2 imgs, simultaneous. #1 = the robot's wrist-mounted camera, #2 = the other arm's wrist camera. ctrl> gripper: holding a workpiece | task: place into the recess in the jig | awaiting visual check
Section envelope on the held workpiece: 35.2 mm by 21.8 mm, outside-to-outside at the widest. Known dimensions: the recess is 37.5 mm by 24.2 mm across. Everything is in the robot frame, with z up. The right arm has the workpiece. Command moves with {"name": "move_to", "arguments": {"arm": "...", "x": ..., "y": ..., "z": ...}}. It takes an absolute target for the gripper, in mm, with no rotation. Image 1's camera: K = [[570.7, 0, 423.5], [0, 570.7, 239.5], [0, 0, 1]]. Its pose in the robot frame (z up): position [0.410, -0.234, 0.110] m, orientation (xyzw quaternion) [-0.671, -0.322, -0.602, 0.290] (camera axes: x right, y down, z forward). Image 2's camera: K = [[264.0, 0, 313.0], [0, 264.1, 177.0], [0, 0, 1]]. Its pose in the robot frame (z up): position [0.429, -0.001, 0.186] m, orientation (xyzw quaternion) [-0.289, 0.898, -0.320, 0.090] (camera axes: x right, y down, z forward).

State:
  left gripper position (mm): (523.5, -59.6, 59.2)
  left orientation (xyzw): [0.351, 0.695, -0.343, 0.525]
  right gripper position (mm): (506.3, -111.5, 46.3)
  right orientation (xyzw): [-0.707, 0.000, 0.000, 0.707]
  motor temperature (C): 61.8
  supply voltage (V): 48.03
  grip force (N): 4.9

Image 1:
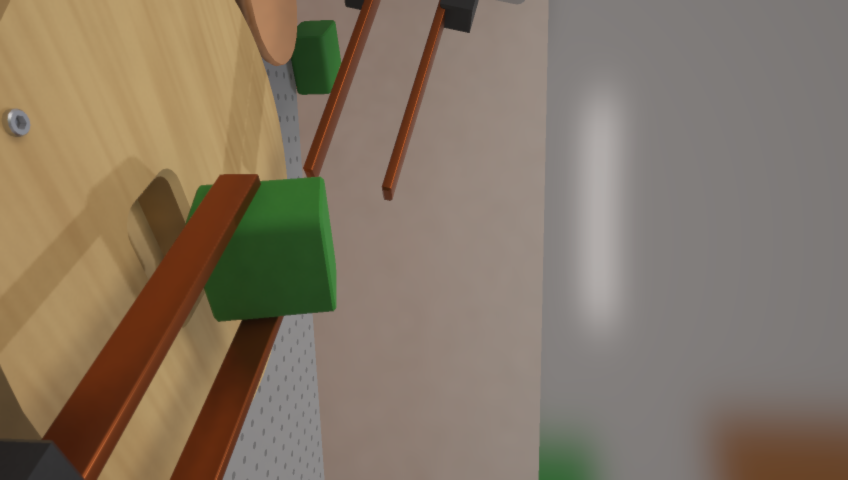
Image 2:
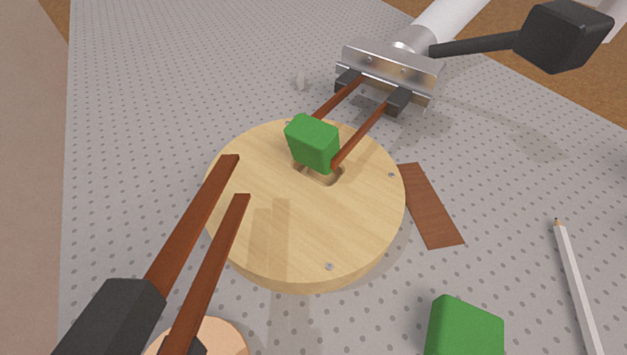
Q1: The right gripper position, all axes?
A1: (506.3, -111.5, 46.3)

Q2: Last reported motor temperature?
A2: 61.8 C
